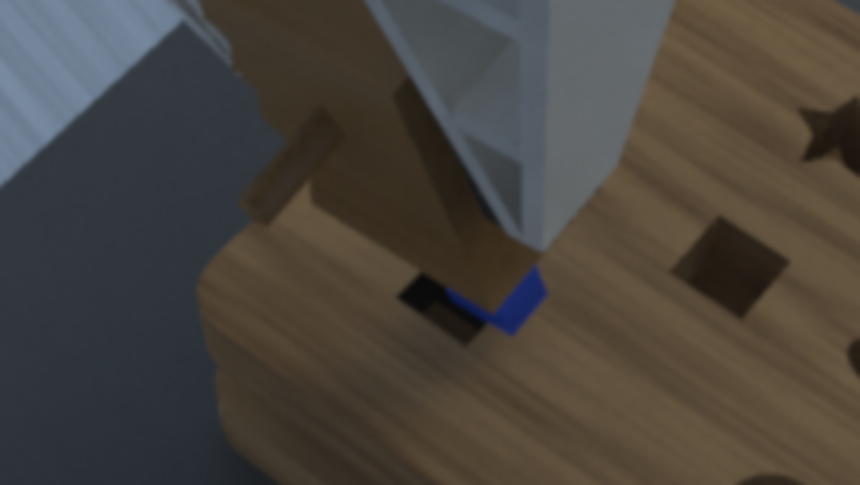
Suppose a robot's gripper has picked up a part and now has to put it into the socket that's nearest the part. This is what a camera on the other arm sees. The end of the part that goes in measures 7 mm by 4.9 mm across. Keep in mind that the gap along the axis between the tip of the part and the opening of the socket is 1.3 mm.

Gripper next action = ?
Tilt the part's rear end 17° right, pivoting on its lower end. Roll it 3° counterclockwise, as seen from its rear end. Shift the part 4.3 mm left. Then guide it straight in.
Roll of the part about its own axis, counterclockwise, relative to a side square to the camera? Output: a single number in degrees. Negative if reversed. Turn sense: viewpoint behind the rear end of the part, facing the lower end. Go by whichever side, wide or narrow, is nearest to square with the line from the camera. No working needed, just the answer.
29
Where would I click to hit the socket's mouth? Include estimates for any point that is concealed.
(451, 299)
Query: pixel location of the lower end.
(501, 299)
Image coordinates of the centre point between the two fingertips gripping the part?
(419, 119)
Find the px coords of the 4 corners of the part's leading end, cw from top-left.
(489, 260), (549, 296), (513, 339), (453, 302)
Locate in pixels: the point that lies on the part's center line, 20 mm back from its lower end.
(439, 163)
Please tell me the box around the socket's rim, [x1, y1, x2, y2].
[395, 253, 508, 347]
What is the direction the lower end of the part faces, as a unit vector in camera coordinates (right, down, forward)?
[0.27, 0.38, 0.88]
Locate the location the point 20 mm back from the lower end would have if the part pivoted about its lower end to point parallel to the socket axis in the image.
(515, 156)
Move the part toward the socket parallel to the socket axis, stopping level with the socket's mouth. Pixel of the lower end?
(500, 307)
